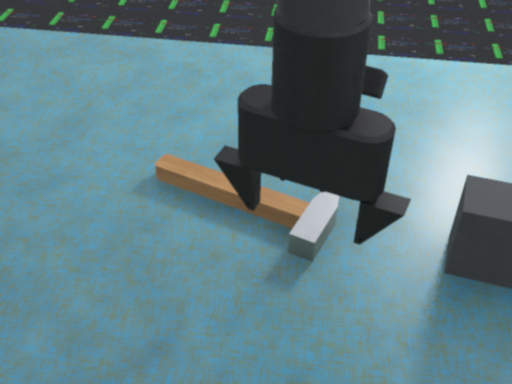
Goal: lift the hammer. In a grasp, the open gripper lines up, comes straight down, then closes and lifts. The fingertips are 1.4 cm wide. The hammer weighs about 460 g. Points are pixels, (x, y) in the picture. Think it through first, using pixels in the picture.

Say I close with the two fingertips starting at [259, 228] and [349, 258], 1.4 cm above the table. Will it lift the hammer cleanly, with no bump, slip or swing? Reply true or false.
Way in: clear.
The fingers overlap it by 1.2 cm from their tips.
Width at the pads: 2.5 cm
Once gripped, the pads press on it head-on.
Weight: about 460 g
Center of mass: [308, 218], 3.8 cm horizontally from the middle of where it's gripped
The pads can hold that.
Answer: true
